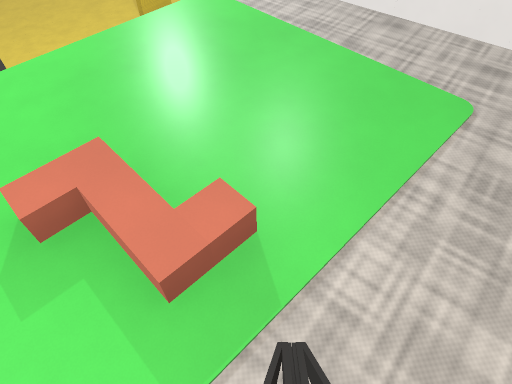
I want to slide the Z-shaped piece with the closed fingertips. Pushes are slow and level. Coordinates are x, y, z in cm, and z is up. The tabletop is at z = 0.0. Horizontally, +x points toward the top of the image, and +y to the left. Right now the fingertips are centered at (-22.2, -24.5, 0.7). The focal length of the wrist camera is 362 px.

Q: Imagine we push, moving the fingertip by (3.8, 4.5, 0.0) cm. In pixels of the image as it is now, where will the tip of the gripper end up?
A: (180, 254)

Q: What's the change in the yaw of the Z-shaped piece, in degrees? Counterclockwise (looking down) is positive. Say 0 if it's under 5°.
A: 0
